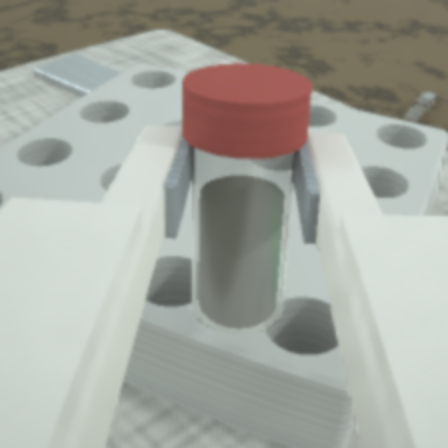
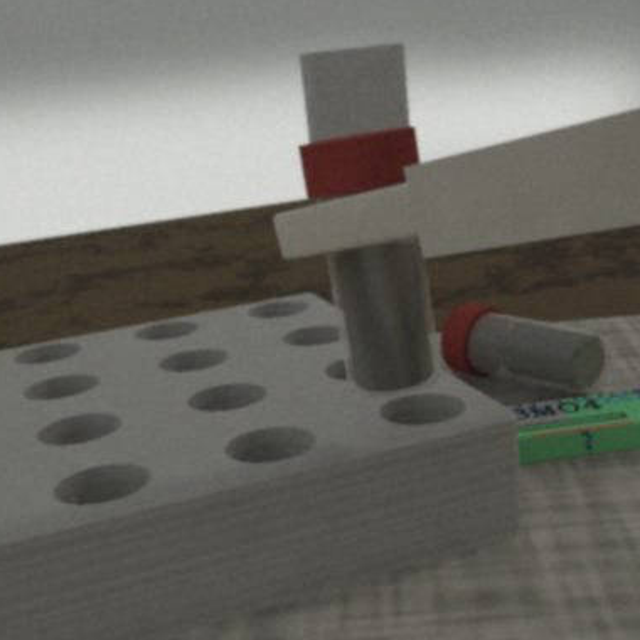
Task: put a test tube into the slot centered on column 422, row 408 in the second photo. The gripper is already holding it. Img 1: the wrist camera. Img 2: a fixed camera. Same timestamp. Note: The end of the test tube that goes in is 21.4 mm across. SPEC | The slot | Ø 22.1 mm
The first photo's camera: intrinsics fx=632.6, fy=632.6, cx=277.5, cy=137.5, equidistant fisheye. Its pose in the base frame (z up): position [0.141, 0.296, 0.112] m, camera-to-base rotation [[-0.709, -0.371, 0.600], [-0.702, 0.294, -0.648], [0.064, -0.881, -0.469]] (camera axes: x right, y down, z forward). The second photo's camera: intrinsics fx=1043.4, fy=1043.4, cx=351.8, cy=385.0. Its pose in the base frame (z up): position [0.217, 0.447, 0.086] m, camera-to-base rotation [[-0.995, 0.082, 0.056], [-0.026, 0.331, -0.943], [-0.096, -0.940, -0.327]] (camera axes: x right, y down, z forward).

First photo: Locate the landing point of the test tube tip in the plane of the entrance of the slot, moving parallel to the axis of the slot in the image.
[236, 348]
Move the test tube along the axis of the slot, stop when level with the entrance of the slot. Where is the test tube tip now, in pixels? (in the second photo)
[400, 439]
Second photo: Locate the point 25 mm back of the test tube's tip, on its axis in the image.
[378, 277]
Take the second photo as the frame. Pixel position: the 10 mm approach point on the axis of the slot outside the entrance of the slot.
[419, 371]
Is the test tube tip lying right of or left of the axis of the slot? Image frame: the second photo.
left
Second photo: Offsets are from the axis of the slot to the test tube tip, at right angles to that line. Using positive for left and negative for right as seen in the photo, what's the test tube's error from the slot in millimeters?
+5.9 mm
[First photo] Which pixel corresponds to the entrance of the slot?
[305, 324]
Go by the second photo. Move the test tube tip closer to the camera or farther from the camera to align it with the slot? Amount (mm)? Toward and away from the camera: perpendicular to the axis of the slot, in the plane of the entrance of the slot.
19.5 mm farther
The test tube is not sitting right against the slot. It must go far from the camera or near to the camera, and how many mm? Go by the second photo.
Far from the camera, by 19.5 mm.
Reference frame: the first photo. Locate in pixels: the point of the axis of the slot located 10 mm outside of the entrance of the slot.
[309, 297]
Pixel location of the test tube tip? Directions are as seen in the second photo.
[395, 384]
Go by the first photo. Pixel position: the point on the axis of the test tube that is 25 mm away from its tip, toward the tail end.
[241, 219]
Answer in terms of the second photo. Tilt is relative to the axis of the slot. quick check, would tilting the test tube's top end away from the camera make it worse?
yes
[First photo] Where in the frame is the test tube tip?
[237, 309]
